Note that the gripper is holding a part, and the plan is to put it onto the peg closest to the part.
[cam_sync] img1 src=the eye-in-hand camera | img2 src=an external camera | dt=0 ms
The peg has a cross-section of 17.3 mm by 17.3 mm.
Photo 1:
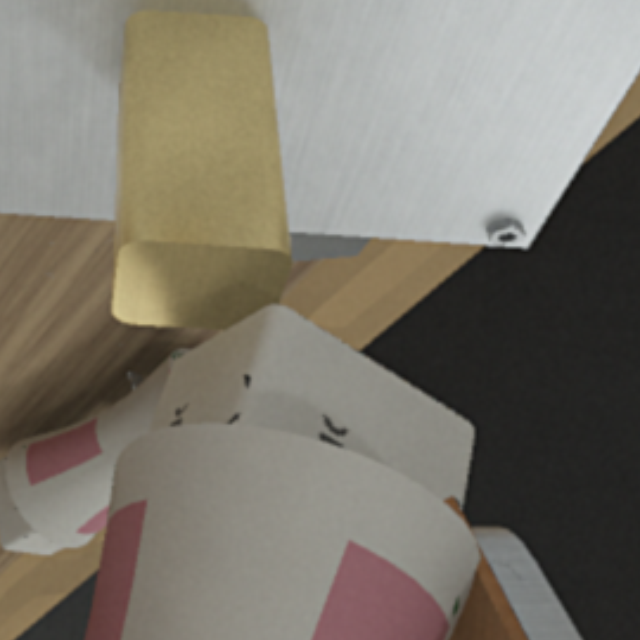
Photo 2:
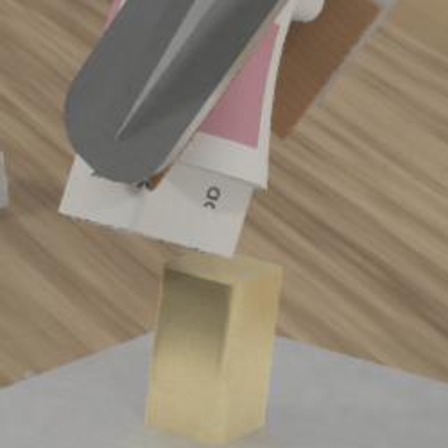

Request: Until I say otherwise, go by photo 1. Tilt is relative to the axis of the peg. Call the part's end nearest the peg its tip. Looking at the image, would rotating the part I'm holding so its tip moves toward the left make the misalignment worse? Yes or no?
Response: No
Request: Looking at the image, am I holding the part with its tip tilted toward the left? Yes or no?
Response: No
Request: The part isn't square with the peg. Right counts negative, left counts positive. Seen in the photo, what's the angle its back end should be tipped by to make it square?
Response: -20°
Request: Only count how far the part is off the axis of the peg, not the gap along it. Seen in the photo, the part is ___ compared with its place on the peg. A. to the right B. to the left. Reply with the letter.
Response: A
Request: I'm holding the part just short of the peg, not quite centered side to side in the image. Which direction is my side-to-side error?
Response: Rightward.
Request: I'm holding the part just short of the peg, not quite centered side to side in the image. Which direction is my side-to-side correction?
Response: Leftward.
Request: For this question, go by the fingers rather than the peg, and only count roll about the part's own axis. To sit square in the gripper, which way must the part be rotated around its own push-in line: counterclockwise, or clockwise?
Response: It must be rotated counterclockwise, by 24 degrees.
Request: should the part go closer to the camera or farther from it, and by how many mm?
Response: closer to the camera, 11.0 mm
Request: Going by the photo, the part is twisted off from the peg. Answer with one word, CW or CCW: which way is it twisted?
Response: CW
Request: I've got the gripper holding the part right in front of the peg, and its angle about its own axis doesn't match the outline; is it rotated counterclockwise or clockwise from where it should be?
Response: It's rotated 22° clockwise from where it should be.
